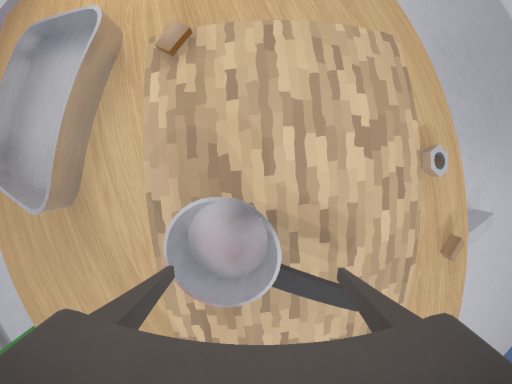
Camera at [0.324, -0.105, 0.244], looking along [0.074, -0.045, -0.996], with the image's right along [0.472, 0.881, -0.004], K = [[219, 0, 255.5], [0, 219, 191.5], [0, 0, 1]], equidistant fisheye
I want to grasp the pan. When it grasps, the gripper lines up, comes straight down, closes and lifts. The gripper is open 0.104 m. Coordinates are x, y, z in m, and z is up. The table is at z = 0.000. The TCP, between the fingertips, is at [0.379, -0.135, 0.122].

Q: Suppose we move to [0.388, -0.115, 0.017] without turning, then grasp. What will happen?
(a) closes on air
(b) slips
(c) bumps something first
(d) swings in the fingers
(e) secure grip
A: d
